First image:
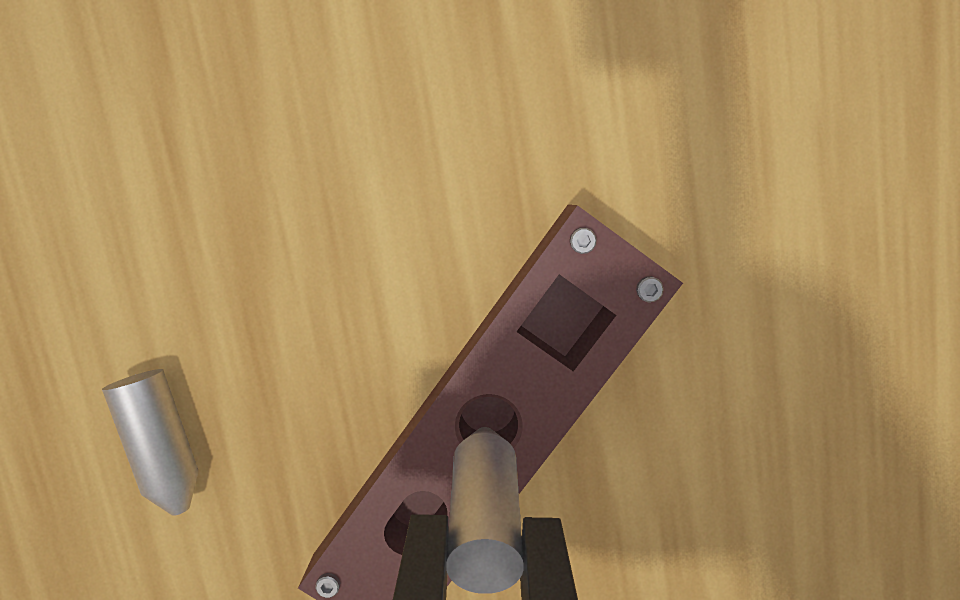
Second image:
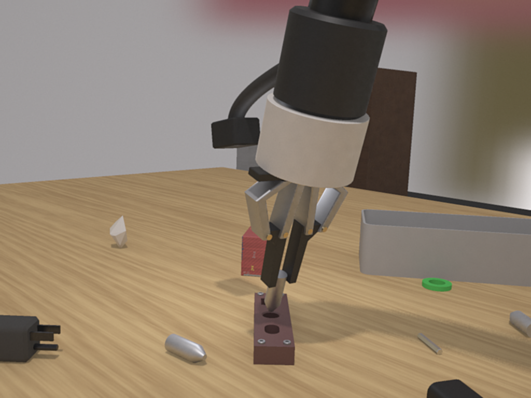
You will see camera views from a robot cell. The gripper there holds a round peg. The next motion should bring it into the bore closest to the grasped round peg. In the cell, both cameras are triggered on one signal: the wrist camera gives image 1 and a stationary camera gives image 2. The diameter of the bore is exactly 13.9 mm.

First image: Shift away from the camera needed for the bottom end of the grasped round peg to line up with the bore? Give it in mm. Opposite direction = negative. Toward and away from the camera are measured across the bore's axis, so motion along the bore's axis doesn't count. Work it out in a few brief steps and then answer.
The first image: tip at (484, 434), bore at (488, 426)
The second image: tip at (270, 310), bore at (271, 314)
Let g be the gap along the axis, d the offset away from the first image's camera, and s the offset to the right in the first image
s ≈ -1.0 mm
In the first image it looks 1.7 mm out along the axis: 0.38 g + 0.93 d + 0.01 s = 1.7
In the second image it looks 3.3 mm out along the axis: 0.93 g - 0.28 d + 0.24 s = 3.3
Solving: g = 3.9 mm, d = 0.3 mm
Answer: -0.3

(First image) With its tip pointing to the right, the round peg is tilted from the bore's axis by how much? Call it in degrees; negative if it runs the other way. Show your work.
Tip at (484, 434)
30 mm back along its center line: (484, 540)
If it were straight, that would be at (487, 502)
The difference has a component of 3.9 px to the left
At about 5.56 px/mm, that's 3.9 / 5.56 = 0.7 mm
Its tail end leans asin(0.7 / 30) = 1° that way, so its tip points to the right
Answer: 1

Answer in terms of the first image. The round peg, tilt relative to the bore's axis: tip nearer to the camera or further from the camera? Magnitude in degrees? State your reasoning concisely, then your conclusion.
Tip at (484, 434)
30 mm back along its center line: (484, 540)
If it were straight, that would be at (487, 502)
The difference has a component of 42.1 px further from the camera
At about 5.12 px/mm, that's 42.1 / 5.12 = 8.2 mm
Its tail end leans asin(8.2 / 30) = 16° that way, so its tip points nearer to the camera
Answer: Nearer, 16°

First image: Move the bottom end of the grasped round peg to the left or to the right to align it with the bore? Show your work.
Tip at (484, 434), bore at (488, 426)
Gap along the axis ≈ 3.9 mm
Pushed straight in, it lands at (484, 428)
Its miss has a component of 4.1 px to the left
Scale that way ≈ 4.27 px/mm
Offset = 4.1 / 4.27 = 1.0 mm
Answer: Right
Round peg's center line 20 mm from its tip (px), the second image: (275, 290)
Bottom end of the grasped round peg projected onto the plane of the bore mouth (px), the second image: (270, 314)

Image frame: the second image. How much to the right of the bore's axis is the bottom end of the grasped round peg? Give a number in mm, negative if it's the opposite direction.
-0.5

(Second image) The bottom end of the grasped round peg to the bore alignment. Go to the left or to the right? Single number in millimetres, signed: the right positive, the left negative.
0.5

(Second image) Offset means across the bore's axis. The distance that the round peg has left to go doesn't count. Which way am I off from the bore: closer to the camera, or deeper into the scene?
Closer to the camera.

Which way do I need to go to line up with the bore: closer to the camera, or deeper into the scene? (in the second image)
Deeper into the scene.
